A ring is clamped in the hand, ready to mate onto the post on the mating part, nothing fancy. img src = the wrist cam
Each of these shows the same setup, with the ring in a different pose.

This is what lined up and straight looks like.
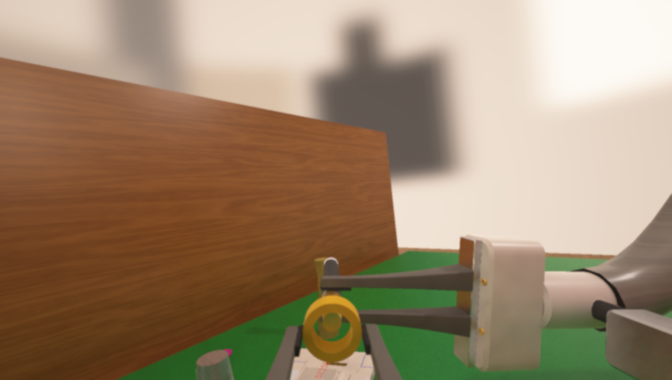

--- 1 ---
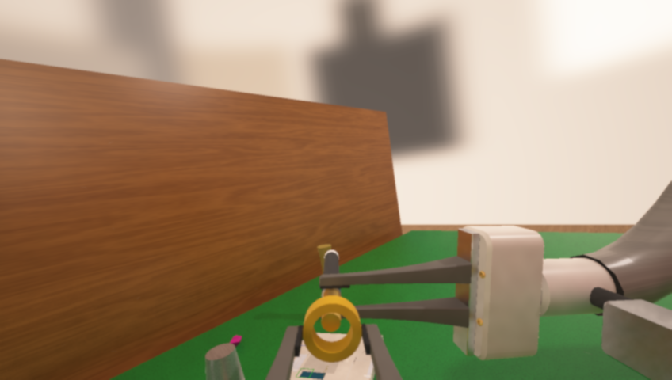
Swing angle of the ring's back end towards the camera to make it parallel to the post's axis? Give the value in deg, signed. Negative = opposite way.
-4
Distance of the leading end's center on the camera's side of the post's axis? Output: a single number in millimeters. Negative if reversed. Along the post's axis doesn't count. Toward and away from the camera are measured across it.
2.1
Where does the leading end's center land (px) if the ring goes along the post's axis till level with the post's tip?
[332, 319]

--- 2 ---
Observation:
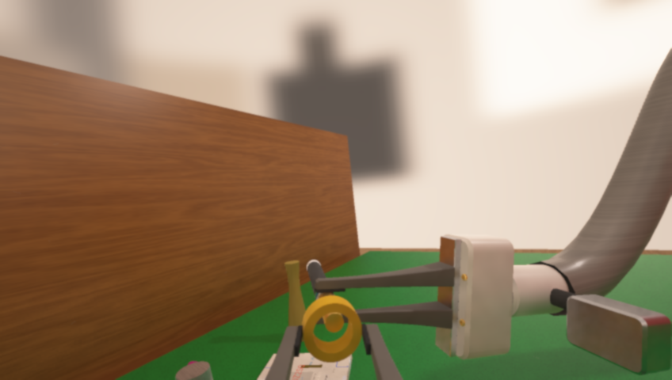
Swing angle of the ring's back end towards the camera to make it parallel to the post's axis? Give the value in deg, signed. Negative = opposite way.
0
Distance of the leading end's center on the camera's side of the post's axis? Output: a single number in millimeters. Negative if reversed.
3.0
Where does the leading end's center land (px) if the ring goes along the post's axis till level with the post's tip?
[328, 319]

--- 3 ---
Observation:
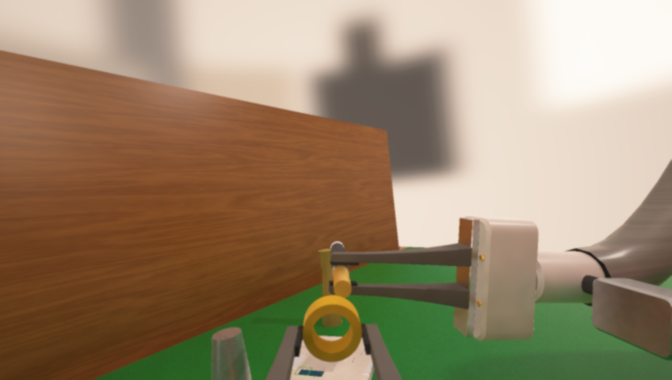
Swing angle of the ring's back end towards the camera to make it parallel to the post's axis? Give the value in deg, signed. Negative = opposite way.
2
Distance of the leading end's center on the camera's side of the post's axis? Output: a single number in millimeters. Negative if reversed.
-12.2
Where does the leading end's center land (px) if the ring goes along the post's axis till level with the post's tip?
[331, 309]

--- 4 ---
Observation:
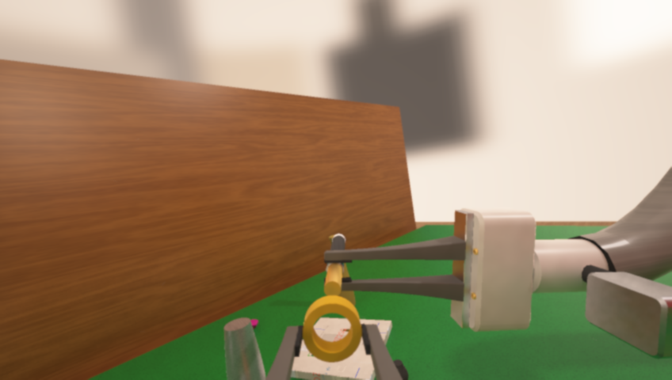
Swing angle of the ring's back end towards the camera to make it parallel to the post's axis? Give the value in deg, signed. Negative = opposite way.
-5
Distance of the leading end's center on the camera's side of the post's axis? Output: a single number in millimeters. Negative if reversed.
-8.2
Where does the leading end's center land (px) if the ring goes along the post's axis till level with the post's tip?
[334, 301]

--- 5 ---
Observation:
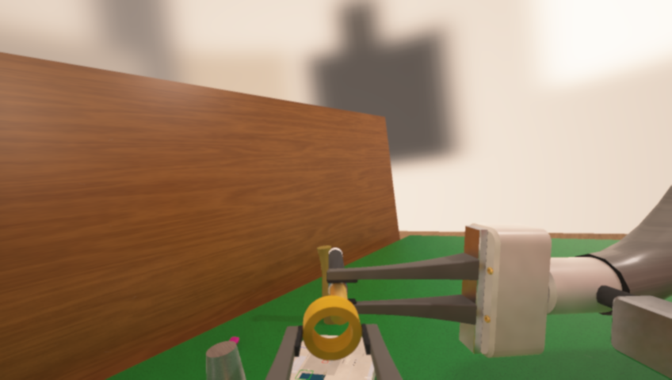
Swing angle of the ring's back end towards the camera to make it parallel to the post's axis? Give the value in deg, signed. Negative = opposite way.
6
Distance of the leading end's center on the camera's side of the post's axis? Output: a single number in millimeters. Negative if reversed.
-1.9
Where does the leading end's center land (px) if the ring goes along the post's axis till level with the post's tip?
[330, 319]

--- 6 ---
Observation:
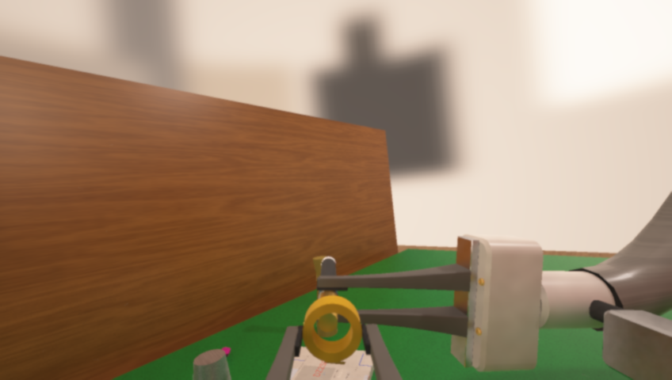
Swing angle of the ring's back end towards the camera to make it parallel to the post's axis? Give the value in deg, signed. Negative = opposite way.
0
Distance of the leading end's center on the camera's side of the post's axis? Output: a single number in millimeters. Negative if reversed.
0.0
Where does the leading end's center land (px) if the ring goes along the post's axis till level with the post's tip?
[332, 322]

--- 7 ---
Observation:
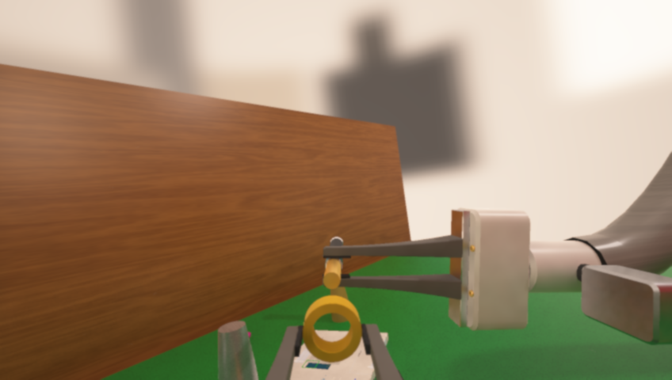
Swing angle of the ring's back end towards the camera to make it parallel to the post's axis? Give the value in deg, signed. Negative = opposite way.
-1
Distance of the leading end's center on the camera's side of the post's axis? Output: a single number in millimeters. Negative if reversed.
-15.4
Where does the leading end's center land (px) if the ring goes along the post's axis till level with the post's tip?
[333, 304]
